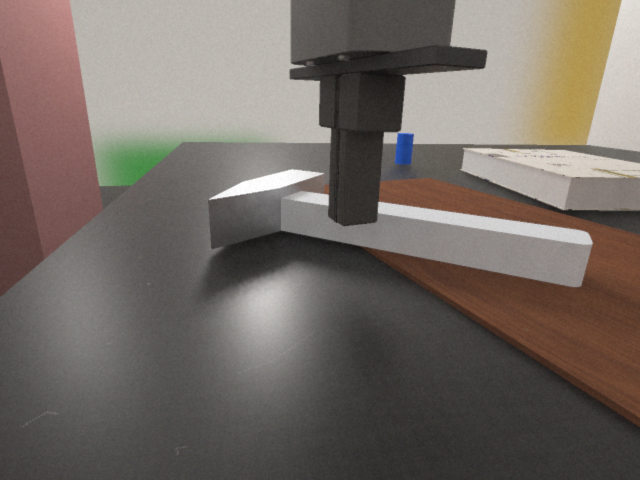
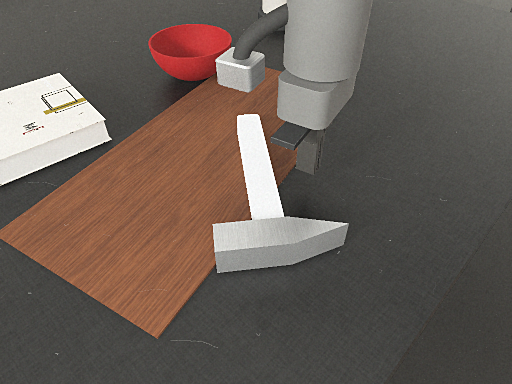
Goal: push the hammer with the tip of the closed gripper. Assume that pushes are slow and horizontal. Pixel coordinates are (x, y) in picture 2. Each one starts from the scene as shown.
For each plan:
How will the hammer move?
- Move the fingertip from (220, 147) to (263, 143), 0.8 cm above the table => It slides, and turns clockwise by about 15° (seen from above).
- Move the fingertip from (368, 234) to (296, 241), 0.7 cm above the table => It slides, and turns clockwise by about 20° (seen from above).
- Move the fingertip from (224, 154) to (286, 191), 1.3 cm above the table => It slides, and turns clockwise by about 35° (seen from above).
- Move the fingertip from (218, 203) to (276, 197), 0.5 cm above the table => It slides, and turns clockwise by about 30° (seen from above).
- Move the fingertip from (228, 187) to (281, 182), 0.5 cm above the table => It slides, and turns clockwise by about 30° (seen from above).
